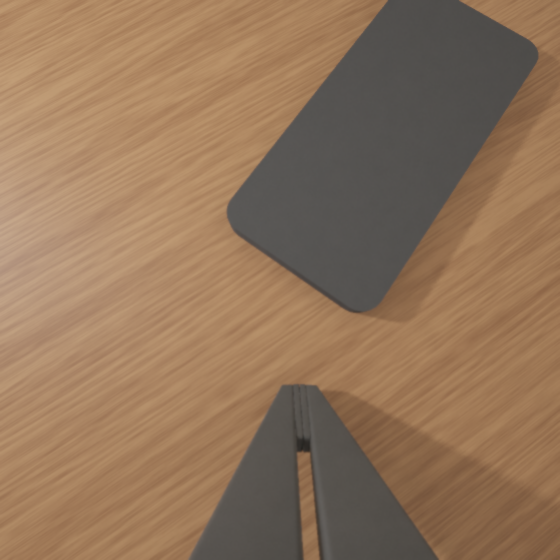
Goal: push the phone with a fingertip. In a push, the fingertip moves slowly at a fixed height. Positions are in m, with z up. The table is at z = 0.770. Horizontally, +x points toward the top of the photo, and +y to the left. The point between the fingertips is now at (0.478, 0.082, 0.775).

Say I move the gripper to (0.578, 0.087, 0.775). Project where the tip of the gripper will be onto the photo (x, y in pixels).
(285, 168)

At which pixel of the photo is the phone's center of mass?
(387, 134)

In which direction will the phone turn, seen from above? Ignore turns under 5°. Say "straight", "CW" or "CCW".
CW

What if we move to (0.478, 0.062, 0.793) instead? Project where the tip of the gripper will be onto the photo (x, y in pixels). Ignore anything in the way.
(358, 399)

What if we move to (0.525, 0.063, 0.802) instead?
(356, 266)

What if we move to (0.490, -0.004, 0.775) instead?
(501, 360)
